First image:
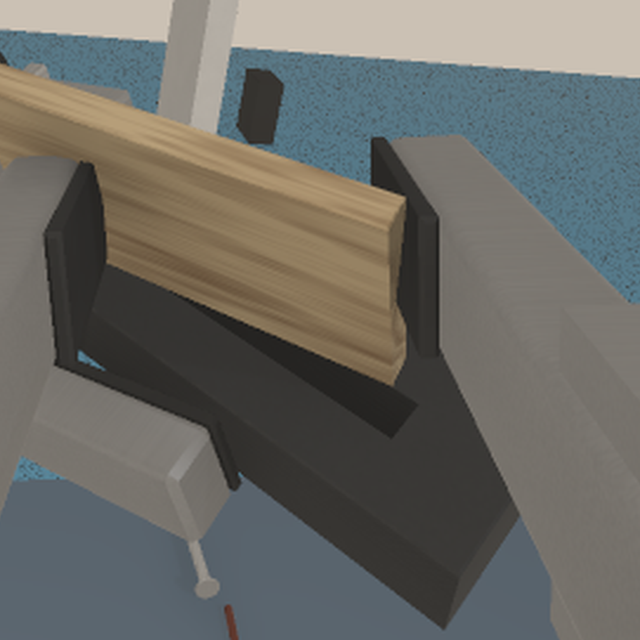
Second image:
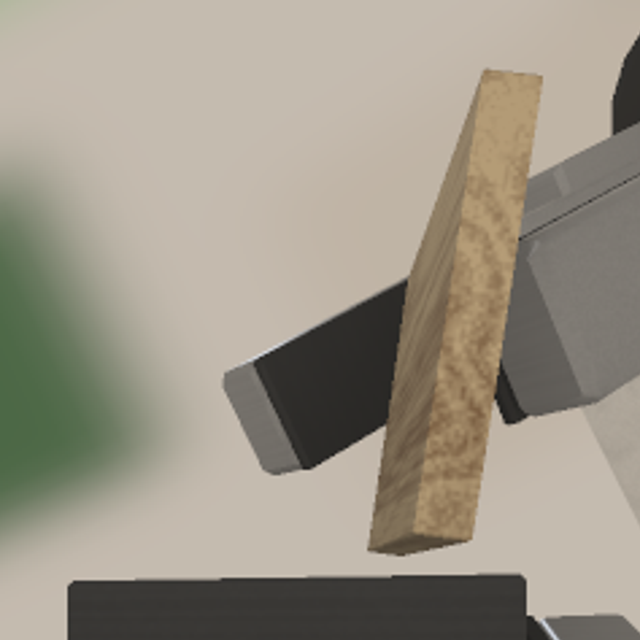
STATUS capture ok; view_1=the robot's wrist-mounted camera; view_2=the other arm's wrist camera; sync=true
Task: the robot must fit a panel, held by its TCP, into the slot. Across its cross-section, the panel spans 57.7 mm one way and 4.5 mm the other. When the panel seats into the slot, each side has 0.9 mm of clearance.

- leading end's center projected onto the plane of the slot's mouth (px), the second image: (406, 584)

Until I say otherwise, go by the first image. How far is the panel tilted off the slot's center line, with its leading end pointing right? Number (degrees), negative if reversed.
6

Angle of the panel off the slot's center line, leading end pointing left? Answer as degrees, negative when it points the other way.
-6

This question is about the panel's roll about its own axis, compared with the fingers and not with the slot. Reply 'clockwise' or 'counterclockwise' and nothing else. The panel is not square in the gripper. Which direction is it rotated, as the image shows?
clockwise

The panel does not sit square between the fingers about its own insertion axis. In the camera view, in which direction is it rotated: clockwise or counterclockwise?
Clockwise
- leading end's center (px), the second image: (406, 548)
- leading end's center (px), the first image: (203, 289)
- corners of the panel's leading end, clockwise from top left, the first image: (53, 211), (406, 357), (392, 387), (37, 233)

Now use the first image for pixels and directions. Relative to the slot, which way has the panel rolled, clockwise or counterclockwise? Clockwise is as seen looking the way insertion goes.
counterclockwise

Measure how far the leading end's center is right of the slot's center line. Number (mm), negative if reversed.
-3
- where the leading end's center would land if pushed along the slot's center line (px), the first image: (205, 305)
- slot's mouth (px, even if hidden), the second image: (389, 584)
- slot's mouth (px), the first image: (223, 303)
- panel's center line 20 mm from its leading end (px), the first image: (179, 209)

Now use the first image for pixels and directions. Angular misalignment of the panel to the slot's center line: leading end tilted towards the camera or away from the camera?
away

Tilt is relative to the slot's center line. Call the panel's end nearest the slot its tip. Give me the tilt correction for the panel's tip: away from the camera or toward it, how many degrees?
Toward the camera, 7°
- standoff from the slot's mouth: 4 mm

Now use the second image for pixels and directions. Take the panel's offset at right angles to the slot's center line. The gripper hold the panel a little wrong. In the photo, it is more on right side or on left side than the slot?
Right side

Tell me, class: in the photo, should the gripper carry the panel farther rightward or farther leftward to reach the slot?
It should carry it farther leftward.
